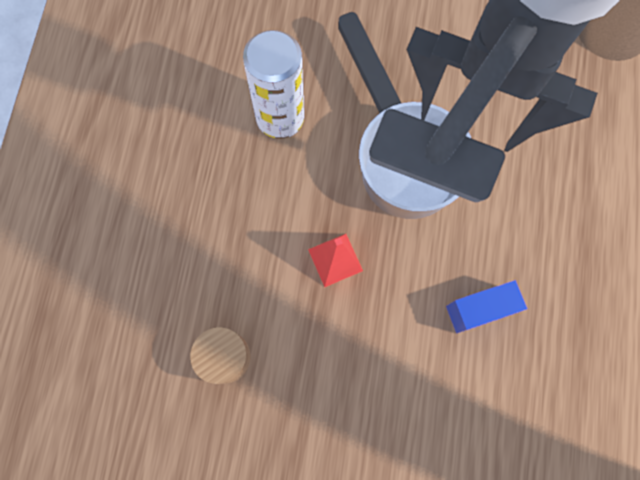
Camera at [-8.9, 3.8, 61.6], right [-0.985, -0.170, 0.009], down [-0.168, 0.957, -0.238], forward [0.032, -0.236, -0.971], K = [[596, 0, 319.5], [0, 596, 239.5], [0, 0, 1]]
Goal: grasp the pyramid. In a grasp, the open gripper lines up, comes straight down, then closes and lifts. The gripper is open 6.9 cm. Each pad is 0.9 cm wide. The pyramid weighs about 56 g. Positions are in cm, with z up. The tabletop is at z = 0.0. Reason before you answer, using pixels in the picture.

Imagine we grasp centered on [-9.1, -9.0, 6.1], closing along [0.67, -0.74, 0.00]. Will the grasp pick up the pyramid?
Open fingertips: [320, 220] and [359, 280]
Their height above the table: 6.1 cm
Way in: clear.
The fingers overlap it by 2.3 cm from their tips.
Width at the pads: 1.7 cm
Once gripped, the pads press on it about 15° from head-on.
Weight: about 56 g
Center of mass: [336, 255], 0.1 cm horizontally from the middle of where it's gripped
The pads can hold that.
Answer: Yes.
